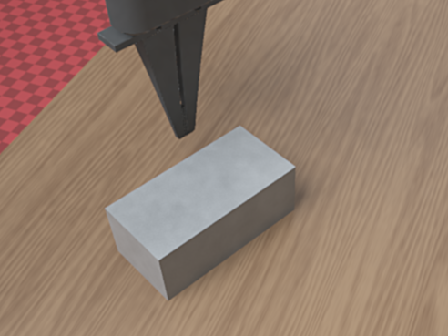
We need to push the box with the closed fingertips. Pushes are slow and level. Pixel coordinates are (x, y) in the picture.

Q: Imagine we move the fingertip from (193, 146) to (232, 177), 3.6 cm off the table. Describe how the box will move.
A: It slides, and turns clockwise by about 20° (seen from above).
